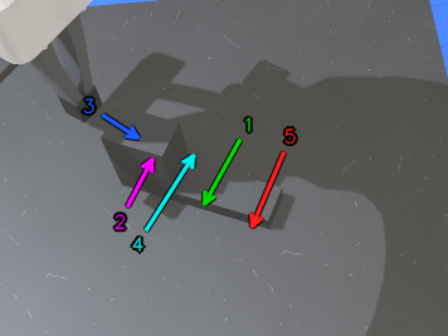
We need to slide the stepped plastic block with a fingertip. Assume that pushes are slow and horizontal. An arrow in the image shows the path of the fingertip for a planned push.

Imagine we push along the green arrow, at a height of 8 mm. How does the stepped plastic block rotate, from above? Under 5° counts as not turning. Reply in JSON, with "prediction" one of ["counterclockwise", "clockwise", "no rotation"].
{"prediction": "clockwise"}

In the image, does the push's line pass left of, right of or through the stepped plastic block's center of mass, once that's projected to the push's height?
Right of it

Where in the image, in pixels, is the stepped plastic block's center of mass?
(169, 165)

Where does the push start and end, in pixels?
From (239, 140) to (204, 203)
